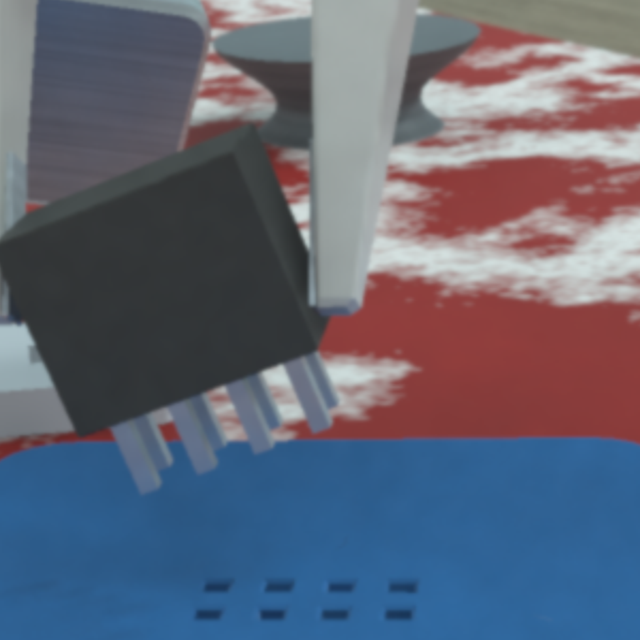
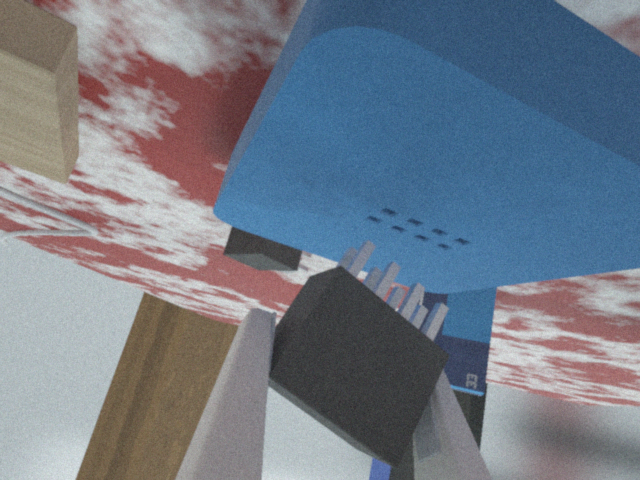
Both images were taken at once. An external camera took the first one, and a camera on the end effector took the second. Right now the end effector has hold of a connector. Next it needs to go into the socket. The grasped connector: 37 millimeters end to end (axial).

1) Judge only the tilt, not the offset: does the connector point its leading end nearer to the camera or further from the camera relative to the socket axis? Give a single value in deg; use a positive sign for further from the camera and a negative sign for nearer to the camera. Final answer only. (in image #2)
12

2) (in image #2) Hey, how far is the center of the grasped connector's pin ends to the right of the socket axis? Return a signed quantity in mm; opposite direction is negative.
-2.9

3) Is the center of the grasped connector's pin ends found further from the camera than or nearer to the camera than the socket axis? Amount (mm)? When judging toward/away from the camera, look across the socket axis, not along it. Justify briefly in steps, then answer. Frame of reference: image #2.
Image #2: leading end at (397, 277), socket at (417, 230)
Image #1: leading end at (241, 447), socket at (305, 598)
Let g be the gap along the axis, d the offset away from image #2's camera, and s the offset to the right in image #2
s ≈ -2.9 mm
In image #2 it looks 12.1 mm out along the axis: 0.93 g + 0.36 d = 12.1
In image #1 it looks 19.7 mm out along the axis: 0.91 g - 0.39 d + 0.17 s = 19.7
Solving: g = 17.4 mm, d = -11.3 mm
So: 11.3 mm nearer

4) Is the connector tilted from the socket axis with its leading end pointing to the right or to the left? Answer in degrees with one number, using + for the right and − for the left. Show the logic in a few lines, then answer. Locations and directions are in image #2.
Leading end at (397, 277)
30 mm back along its center line: (335, 386)
If it were straight, that would be at (373, 404)
The difference has a component of 39.3 px to the left
At about 4.57 px/mm, that's 39.3 / 4.57 = 8.6 mm
Its back end leans asin(8.6 / 30) = 17° that way, so its leading end points to the right
So: 17

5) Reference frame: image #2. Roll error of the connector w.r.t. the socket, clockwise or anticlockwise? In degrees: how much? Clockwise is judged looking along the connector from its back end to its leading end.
1 deg clockwise
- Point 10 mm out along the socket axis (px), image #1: (301, 526)
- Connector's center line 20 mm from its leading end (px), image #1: (178, 307)
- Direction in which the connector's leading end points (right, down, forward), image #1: [0.39, 0.89, 0.23]
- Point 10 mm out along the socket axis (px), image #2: (411, 264)
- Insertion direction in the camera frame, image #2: [0.23, -0.93, 0.30]
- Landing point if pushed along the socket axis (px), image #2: (409, 213)
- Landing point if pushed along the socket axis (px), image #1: (248, 571)
